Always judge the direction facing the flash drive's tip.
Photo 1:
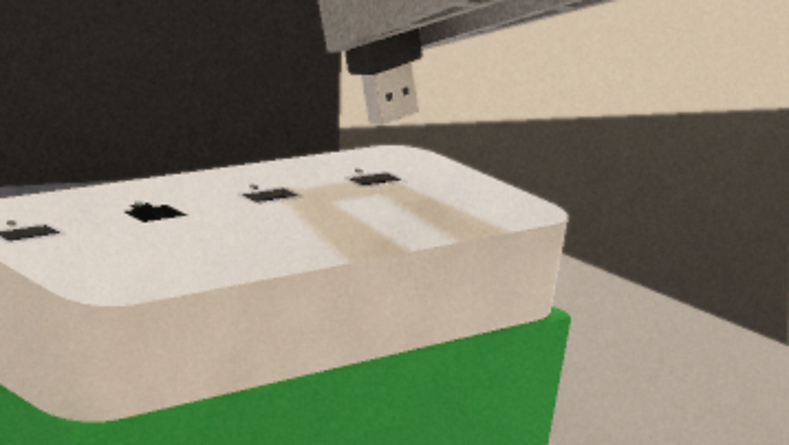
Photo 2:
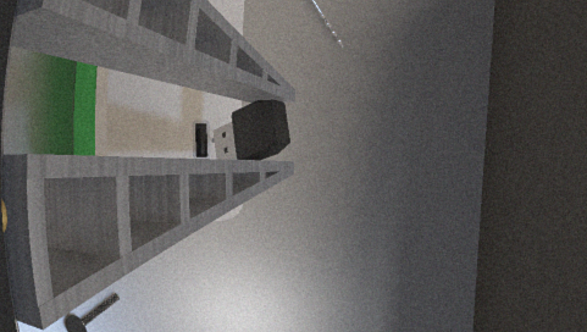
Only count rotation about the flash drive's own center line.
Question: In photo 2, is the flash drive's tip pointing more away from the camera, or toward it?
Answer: away
